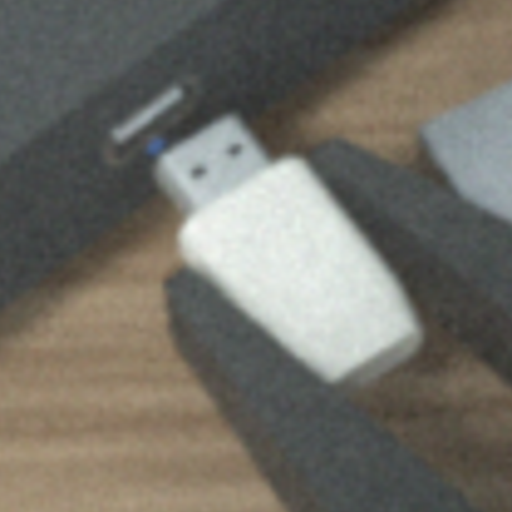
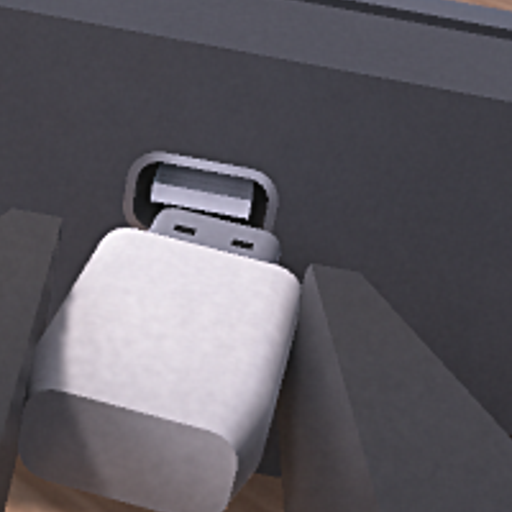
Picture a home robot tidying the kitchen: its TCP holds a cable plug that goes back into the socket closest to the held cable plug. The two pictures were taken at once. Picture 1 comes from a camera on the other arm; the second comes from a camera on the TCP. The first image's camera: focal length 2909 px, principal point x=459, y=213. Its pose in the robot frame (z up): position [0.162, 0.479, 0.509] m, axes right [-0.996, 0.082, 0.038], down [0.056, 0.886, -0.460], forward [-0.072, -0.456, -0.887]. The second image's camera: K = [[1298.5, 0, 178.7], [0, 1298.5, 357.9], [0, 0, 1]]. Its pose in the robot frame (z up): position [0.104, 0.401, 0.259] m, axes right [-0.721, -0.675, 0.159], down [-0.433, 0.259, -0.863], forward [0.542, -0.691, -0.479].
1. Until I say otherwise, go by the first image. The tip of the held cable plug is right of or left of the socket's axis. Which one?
right
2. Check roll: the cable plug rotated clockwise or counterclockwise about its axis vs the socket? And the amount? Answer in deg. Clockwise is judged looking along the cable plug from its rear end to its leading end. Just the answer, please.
clockwise, 2 deg
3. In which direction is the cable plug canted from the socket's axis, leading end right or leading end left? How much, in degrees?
right, 6 deg
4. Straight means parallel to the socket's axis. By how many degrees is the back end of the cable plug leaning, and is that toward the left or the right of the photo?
6°, toward the left.
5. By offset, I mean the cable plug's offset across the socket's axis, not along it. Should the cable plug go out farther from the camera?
No
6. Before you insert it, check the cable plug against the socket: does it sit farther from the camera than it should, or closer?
Farther
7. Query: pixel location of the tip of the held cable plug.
x=196, y=146
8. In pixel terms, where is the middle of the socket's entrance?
x=152, y=119
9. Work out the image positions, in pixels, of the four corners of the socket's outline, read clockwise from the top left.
x=109, y=136, x=192, y=75, x=194, y=103, x=113, y=164
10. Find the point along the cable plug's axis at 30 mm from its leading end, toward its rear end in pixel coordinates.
x=347, y=343
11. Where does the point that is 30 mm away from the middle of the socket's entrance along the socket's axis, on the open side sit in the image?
x=323, y=298
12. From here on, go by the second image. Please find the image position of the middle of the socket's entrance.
x=200, y=203
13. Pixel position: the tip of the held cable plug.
x=215, y=248
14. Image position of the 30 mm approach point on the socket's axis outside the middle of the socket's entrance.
x=163, y=358
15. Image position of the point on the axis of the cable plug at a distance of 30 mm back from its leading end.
x=139, y=424
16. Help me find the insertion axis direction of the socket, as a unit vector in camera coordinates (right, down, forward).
[0.10, -0.47, 0.88]
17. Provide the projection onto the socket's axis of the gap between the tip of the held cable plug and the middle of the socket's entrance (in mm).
5.1 mm
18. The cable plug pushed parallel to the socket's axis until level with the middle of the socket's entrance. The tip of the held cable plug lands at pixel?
x=219, y=226
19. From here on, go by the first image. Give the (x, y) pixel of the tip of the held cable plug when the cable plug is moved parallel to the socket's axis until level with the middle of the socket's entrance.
x=167, y=117
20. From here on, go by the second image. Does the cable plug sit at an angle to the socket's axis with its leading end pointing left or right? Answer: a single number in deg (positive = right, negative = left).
5
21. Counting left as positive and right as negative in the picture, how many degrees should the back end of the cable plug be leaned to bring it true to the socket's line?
-5°
